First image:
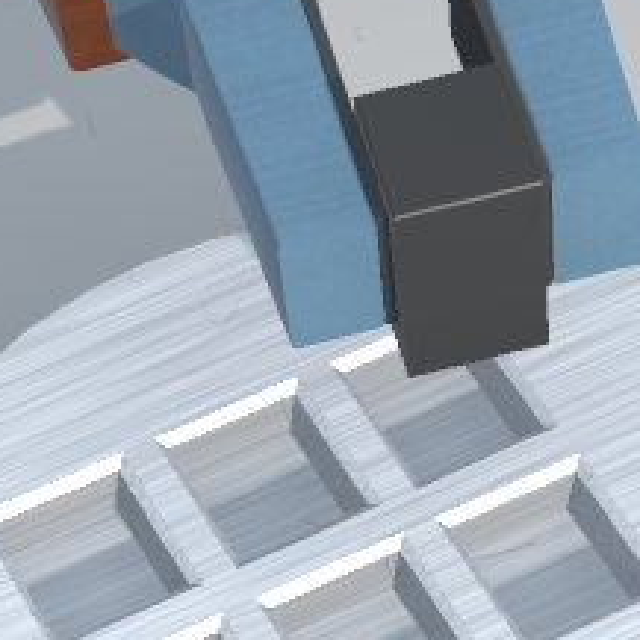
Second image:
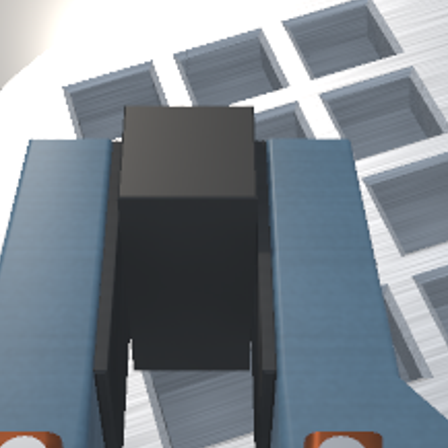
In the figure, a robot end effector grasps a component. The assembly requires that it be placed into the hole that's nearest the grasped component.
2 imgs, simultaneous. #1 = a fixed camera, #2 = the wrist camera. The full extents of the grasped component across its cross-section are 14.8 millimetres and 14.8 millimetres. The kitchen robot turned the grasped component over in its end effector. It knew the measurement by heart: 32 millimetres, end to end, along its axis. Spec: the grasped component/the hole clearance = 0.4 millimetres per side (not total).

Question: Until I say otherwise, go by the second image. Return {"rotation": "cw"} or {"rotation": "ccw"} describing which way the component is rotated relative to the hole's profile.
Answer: {"rotation": "cw"}
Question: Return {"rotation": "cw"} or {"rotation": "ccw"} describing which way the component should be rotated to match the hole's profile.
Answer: {"rotation": "ccw"}
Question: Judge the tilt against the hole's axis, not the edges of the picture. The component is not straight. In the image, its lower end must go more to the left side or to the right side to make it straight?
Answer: right
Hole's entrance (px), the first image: [443, 393]
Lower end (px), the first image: [458, 302]
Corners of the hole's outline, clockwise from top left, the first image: [343, 366], [467, 312], [545, 421], [419, 477]
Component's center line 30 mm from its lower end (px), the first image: [447, 151]
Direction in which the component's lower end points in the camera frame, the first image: [0.20, 0.57, 0.79]
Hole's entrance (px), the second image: [210, 391]
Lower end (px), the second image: [192, 325]
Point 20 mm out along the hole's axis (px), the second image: [188, 313]
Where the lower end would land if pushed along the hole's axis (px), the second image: [211, 393]
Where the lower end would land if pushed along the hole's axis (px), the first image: [442, 392]
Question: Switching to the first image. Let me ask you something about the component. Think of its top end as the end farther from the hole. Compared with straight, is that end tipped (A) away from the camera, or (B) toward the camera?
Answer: B
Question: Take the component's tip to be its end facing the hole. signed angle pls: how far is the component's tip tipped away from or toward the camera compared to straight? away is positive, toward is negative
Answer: +6°
